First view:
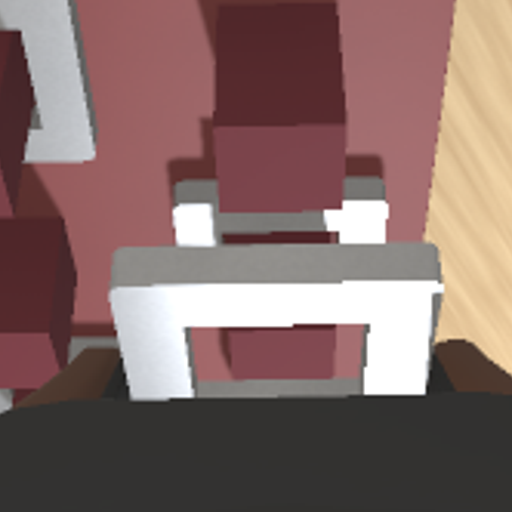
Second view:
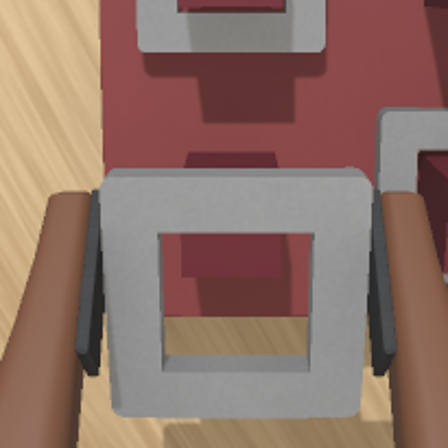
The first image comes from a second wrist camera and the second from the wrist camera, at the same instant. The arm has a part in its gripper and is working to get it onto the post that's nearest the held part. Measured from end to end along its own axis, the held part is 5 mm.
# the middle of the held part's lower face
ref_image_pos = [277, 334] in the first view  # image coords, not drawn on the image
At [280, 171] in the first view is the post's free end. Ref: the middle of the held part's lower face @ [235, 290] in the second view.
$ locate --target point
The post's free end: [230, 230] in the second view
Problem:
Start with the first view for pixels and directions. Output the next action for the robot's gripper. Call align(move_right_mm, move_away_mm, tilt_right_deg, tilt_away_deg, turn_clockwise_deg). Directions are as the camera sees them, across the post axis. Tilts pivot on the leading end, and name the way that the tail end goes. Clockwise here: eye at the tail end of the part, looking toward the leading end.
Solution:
align(0.8, 0.4, 0, 0, 0)

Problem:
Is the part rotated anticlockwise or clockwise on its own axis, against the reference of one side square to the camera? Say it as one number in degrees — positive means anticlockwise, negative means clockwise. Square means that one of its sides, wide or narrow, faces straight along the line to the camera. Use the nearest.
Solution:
0
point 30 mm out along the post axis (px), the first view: [285, 385]
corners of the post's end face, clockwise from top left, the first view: [213, 127], [347, 124], [342, 211], [219, 213]
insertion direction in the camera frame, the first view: [-0.02, -0.77, 0.63]
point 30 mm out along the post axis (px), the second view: [229, 305]
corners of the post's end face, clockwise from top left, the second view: [179, 181], [281, 181], [280, 277], [181, 277]
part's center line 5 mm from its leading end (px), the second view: [236, 305]
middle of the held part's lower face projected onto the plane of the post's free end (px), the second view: [235, 233]
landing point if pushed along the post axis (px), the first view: [274, 168]
